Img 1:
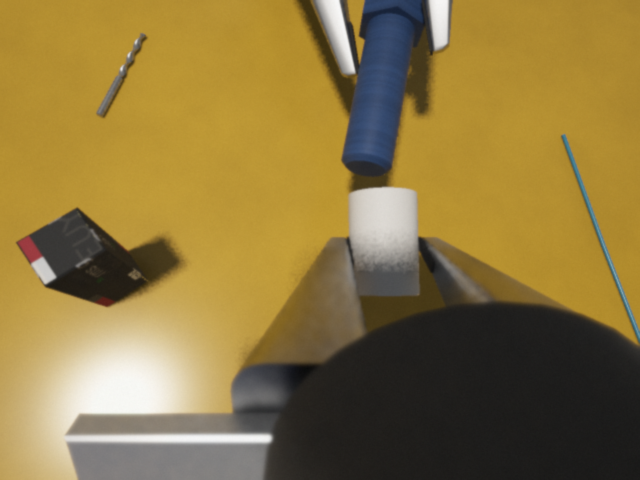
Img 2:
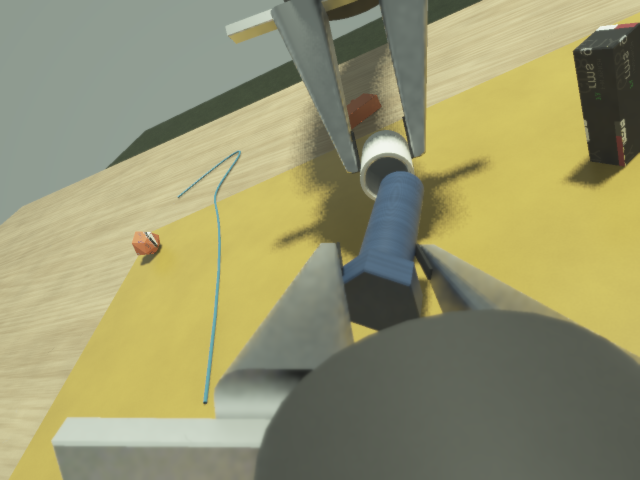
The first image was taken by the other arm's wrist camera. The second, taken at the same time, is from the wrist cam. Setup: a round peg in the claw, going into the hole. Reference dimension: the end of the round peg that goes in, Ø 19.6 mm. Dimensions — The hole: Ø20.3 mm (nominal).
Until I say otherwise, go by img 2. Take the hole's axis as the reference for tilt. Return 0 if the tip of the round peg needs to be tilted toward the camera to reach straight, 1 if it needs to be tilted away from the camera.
1

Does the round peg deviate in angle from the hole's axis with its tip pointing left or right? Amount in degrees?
Right, 10°

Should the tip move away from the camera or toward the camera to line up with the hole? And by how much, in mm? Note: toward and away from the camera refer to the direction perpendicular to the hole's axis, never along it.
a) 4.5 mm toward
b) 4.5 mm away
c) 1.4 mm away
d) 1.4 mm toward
d

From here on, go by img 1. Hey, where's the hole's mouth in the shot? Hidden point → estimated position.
(382,194)

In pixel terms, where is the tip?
(365,168)

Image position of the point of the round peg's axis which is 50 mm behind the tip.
(386,53)

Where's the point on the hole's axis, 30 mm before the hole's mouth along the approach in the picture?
(381,117)

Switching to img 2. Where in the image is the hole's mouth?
(387,178)

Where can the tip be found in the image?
(402,188)

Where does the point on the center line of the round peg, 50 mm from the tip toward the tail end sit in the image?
(385,260)

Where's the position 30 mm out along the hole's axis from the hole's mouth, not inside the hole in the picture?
(389,205)

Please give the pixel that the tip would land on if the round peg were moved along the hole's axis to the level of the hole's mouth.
(400,179)

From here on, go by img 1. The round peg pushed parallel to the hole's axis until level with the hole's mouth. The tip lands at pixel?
(365,196)

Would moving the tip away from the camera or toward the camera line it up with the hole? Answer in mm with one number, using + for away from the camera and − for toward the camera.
-1.4
